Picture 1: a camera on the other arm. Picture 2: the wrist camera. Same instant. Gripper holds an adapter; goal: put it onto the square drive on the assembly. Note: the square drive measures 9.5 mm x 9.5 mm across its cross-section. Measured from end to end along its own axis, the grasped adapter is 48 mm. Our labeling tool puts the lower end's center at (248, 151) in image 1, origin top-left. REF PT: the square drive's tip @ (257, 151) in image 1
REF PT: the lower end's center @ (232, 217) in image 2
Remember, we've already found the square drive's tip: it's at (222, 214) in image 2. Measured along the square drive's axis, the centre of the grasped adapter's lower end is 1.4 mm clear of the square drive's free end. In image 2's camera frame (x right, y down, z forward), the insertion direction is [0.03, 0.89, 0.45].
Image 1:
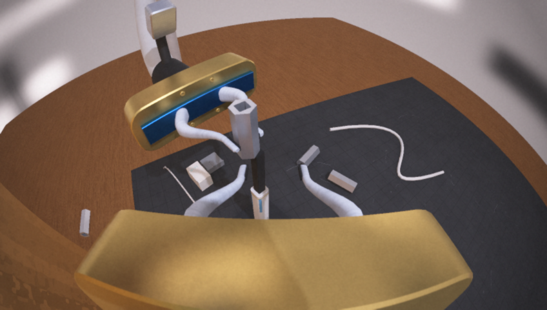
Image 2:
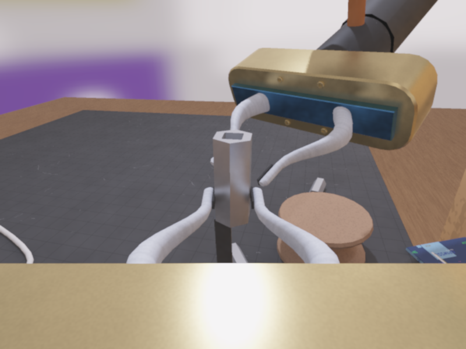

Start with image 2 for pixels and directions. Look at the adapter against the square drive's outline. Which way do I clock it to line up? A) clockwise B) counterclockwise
B
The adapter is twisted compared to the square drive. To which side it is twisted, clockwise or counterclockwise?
Clockwise
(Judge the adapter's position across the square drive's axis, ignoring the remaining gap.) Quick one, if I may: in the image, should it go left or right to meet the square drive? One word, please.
left
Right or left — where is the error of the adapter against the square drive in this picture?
Right
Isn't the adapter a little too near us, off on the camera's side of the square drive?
Yes
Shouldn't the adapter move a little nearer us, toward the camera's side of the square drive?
No
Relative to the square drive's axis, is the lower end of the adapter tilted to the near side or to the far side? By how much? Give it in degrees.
0°
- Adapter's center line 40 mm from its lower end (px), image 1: (243, 114)
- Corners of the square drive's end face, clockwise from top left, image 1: (249, 151), (257, 146), (264, 152), (256, 157)
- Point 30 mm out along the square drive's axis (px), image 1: (255, 125)
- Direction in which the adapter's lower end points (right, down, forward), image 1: [0.00, 0.66, 0.75]
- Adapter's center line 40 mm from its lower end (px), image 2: (232, 151)
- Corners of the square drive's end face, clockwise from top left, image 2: (214, 209), (230, 209), (230, 218), (213, 219)
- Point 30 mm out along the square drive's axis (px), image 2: (220, 167)
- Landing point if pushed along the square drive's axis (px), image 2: (233, 219)
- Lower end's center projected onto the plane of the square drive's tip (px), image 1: (248, 152)
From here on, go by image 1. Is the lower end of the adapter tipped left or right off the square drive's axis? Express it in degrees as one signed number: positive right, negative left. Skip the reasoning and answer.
1
